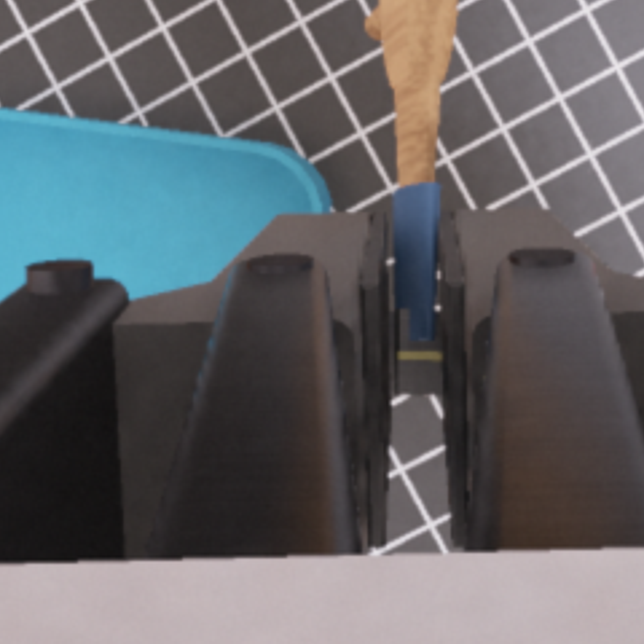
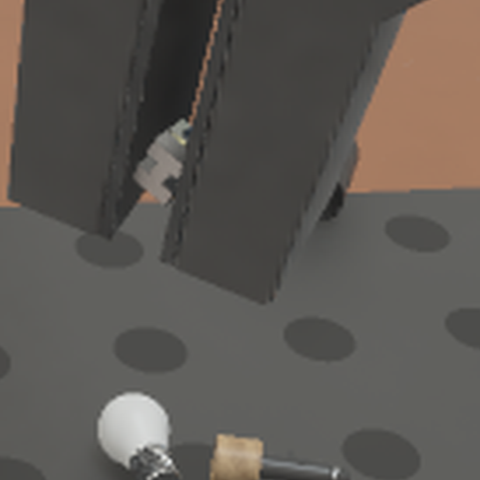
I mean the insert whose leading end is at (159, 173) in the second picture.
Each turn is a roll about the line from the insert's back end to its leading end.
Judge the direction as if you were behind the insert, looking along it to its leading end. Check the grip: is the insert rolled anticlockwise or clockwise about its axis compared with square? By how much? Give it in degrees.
Anticlockwise, 19°

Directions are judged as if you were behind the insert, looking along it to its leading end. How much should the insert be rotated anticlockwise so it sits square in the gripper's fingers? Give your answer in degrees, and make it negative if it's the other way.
-19

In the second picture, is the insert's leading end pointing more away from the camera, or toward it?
Toward
